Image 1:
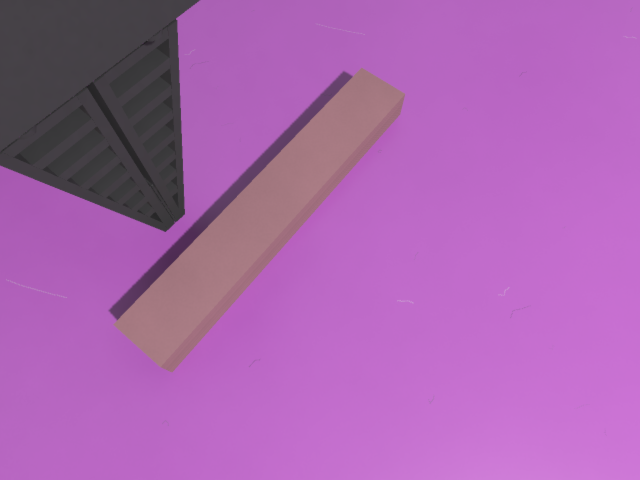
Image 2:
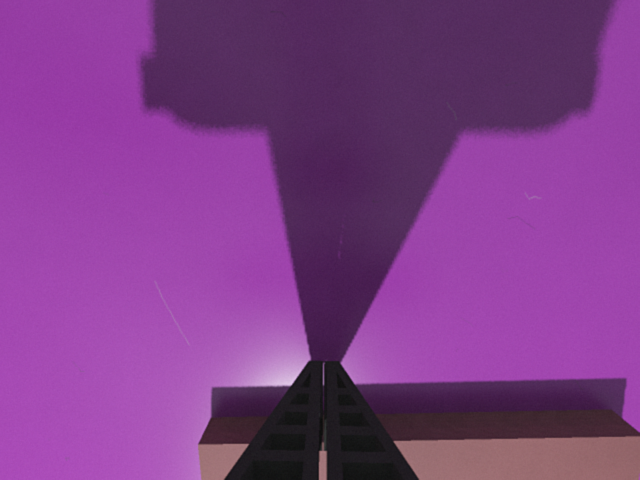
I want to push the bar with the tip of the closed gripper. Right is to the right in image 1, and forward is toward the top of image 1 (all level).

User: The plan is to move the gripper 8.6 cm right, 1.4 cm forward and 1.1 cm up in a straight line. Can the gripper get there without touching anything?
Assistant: No
